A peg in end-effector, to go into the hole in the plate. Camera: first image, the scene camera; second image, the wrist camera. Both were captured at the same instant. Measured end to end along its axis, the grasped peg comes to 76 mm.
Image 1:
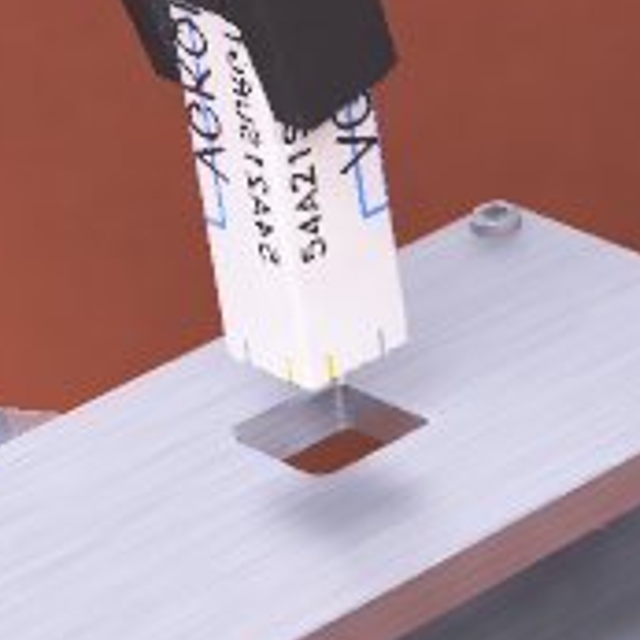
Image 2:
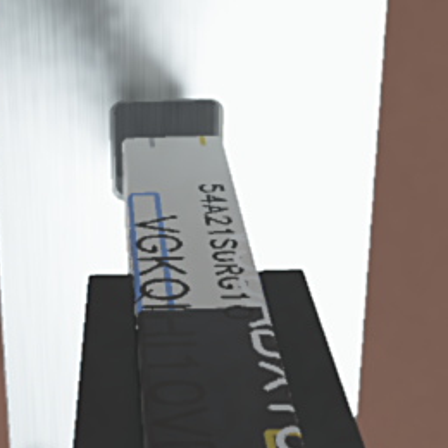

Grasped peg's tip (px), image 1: (319, 353)
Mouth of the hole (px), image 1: (331, 424)
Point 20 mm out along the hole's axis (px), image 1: (305, 268)
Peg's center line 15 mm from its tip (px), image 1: (300, 234)
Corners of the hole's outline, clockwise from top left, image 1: (228, 432), (340, 376), (433, 416), (321, 475)
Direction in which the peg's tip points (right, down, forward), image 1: [0.07, 0.86, 0.50]
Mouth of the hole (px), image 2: (167, 150)
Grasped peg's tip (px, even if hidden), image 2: (172, 179)
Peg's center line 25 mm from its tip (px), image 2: (186, 269)
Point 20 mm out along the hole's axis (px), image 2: (176, 214)
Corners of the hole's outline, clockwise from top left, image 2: (114, 104), (219, 101), (218, 195), (115, 197)
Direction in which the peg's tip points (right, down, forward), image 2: [-0.01, -0.37, 0.93]
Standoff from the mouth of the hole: 9.3 mm
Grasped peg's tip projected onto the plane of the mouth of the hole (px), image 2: (168, 151)
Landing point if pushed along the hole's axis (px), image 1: (331, 425)
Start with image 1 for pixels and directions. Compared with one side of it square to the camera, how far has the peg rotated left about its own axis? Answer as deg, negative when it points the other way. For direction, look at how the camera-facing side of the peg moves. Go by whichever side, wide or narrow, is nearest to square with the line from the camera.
-35.7
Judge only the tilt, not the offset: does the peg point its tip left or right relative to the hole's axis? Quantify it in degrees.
0.0°
